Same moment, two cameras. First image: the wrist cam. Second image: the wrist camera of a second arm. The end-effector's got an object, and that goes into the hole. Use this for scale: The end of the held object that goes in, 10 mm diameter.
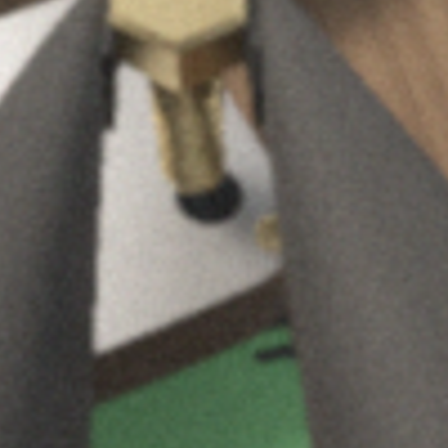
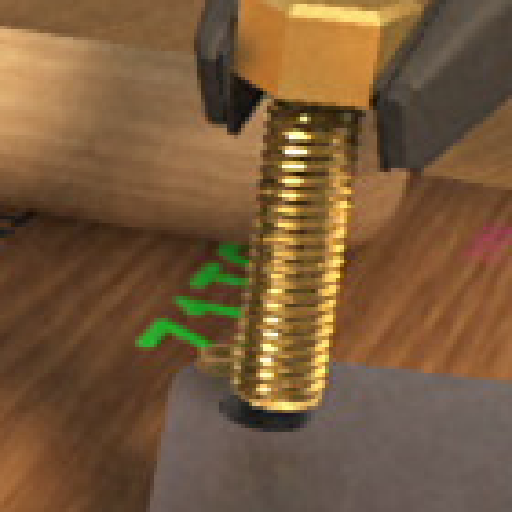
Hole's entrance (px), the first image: [209, 195]
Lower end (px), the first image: [192, 164]
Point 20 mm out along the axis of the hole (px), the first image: [207, 130]
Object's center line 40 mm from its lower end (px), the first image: [179, 8]
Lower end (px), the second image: [275, 391]
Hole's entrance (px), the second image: [266, 411]
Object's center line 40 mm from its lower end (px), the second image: [327, 30]
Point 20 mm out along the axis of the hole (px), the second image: [287, 240]
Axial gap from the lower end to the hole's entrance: 4.2 mm
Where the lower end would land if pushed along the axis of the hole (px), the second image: [271, 426]
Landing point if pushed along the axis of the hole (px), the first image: [193, 176]

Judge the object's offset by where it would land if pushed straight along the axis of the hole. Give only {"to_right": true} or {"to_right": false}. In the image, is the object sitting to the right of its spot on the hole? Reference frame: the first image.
{"to_right": false}

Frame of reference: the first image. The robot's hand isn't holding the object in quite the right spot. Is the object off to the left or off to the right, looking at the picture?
It's off to the left.

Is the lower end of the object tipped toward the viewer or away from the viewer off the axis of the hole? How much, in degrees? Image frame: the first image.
0 degrees

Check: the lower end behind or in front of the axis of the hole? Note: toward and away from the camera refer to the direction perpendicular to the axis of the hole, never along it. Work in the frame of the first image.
Behind

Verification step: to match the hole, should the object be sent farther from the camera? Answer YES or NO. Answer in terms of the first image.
NO

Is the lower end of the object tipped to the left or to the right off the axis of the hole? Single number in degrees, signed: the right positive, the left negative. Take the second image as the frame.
-1

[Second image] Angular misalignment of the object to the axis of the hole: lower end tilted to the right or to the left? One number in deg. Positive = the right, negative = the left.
-1
